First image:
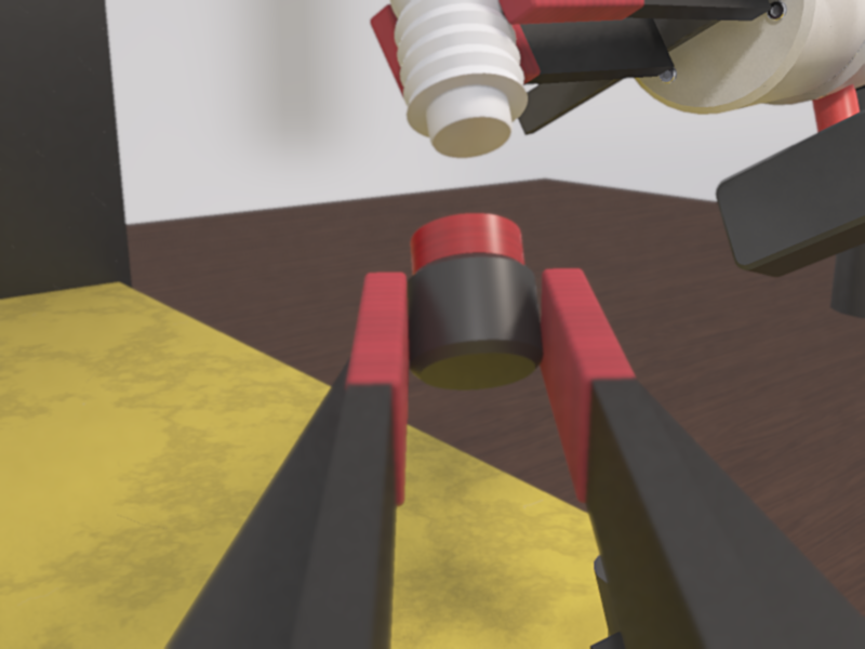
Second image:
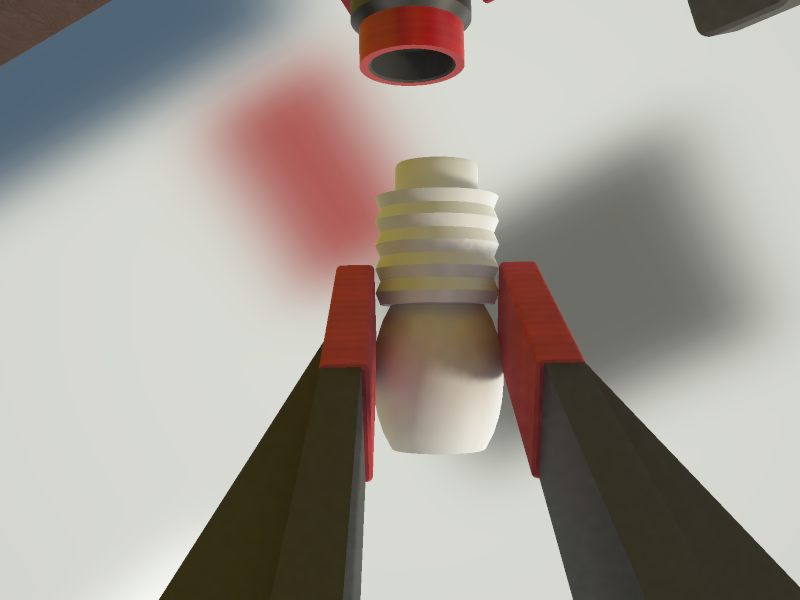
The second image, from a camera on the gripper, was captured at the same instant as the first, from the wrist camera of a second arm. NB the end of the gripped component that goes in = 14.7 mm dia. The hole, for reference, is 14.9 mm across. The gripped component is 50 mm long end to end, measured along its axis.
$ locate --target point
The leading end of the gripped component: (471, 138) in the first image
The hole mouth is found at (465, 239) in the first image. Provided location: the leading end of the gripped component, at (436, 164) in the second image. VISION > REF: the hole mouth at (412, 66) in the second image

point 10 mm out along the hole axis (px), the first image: (460, 188)
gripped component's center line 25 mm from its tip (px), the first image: (451, 19)
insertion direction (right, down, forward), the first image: [0.07, 0.93, -0.36]
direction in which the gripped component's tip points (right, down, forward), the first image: [0.13, 0.94, -0.32]
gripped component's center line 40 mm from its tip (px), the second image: (438, 391)
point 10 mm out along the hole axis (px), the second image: (413, 120)
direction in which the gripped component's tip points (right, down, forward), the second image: [-0.01, -1.00, 0.05]
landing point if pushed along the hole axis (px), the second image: (433, 66)
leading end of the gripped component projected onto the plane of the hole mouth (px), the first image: (481, 231)
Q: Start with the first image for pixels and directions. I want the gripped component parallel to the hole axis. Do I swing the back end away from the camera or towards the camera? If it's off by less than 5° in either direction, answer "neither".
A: neither
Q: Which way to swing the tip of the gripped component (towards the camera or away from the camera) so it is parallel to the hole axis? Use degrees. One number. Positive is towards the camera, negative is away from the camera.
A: 3
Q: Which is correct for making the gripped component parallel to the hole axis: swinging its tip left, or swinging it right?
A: left
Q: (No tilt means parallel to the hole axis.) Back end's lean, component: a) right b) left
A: b
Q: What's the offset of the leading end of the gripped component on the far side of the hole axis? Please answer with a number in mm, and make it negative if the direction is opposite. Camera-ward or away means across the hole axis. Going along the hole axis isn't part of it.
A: -2.8
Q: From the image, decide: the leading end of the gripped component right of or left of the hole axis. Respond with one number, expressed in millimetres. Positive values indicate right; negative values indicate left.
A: 2.8
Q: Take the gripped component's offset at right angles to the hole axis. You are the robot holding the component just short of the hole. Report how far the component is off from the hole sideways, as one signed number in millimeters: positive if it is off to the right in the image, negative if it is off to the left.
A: +2.8 mm
